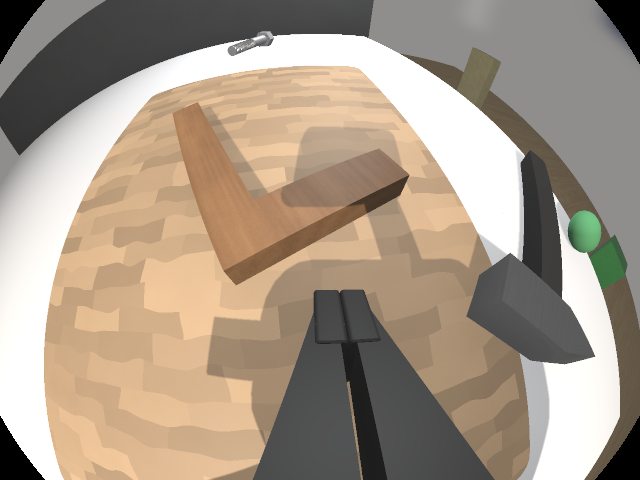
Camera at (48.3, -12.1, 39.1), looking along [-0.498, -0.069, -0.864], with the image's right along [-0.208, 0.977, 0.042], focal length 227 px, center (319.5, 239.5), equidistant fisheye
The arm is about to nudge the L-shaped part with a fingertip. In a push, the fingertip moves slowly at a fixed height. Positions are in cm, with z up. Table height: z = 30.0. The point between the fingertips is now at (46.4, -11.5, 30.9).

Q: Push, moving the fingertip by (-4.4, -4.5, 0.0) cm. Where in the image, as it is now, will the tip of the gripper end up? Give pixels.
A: (259, 197)

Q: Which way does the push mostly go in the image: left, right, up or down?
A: up

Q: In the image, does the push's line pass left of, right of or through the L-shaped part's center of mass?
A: Through it

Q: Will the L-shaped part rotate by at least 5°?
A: No

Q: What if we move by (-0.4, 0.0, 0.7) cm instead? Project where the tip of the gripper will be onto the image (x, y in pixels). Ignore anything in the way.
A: (341, 296)
